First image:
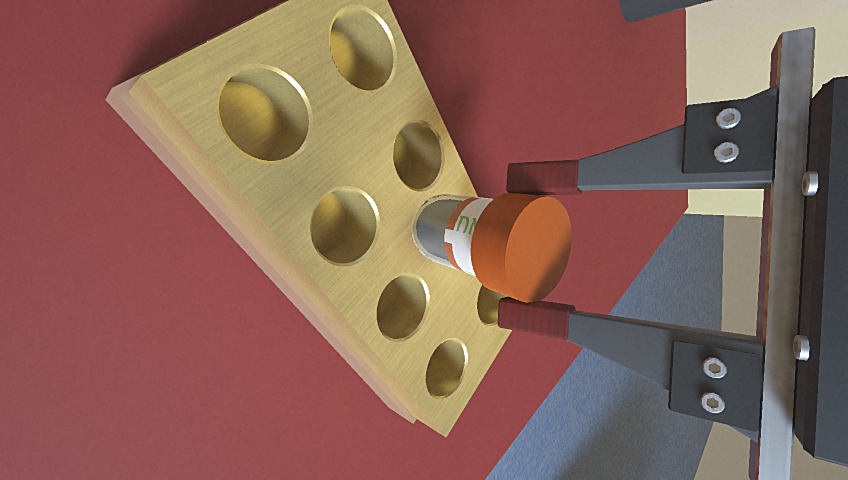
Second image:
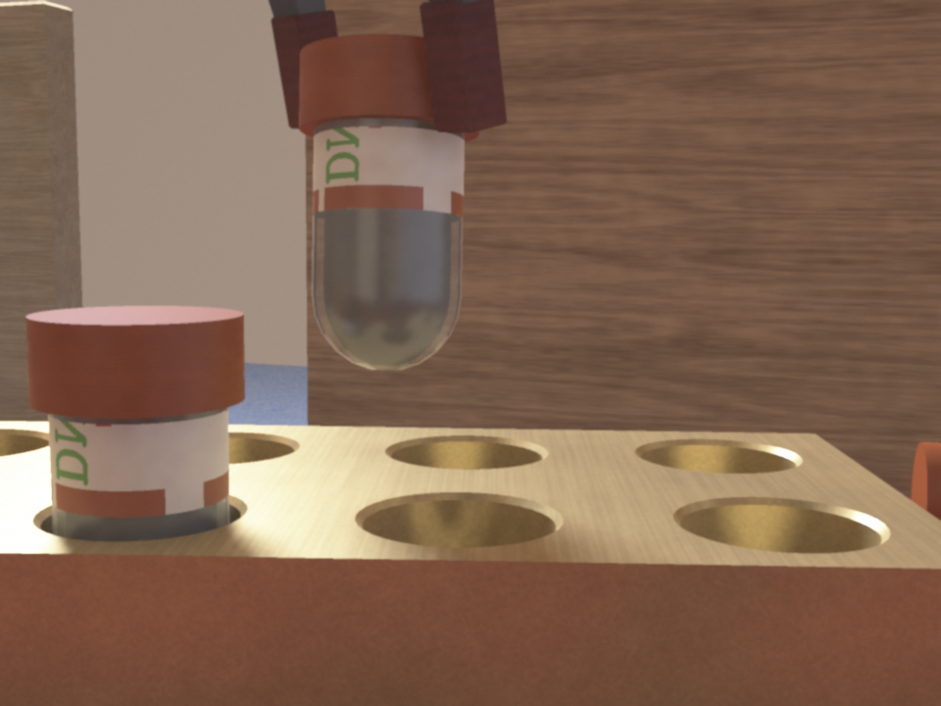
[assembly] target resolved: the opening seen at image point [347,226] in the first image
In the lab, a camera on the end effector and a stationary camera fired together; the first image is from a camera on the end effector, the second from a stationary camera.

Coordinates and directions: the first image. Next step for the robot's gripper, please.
Tilt the gripped test tube's rear end 5 degrees toward the top of the picture and 5 degrees further from the camera, pivoting on its leading end. Shift the gripped test tube 0.005 m toward the bottom of the picture and 0.025 m nearer to the camera. Then guide it straight in.

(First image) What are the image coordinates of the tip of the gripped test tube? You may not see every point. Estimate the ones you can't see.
(425, 223)

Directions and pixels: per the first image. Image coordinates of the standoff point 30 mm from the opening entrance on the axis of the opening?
(394, 233)

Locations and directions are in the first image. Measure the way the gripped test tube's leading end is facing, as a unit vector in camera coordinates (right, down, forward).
[-0.61, -0.16, 0.78]

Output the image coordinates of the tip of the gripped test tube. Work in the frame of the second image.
(385, 369)

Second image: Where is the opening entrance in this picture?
(466, 451)

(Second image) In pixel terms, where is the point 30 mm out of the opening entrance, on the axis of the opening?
(468, 302)

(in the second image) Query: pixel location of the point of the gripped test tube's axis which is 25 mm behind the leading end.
(388, 231)

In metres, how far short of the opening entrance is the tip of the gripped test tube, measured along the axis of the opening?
0.019 m

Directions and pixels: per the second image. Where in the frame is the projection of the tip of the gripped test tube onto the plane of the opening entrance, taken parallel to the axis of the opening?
(385, 473)

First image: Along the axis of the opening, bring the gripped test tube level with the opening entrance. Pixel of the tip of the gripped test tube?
(395, 220)

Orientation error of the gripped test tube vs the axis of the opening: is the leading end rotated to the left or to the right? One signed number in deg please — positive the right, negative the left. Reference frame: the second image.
-1

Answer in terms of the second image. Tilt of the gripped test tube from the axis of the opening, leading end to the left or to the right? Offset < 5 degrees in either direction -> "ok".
ok

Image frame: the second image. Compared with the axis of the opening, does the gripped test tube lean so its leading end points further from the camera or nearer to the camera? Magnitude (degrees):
7 degrees nearer
